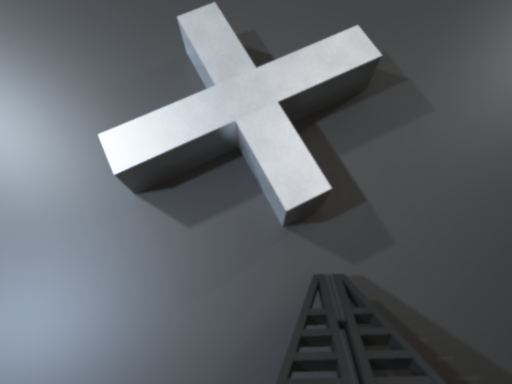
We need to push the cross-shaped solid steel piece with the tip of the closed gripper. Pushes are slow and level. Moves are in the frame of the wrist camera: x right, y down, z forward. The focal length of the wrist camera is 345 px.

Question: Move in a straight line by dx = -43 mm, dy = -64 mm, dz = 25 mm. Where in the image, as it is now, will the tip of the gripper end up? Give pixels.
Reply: [227, 131]

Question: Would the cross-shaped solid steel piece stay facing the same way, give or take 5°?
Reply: No
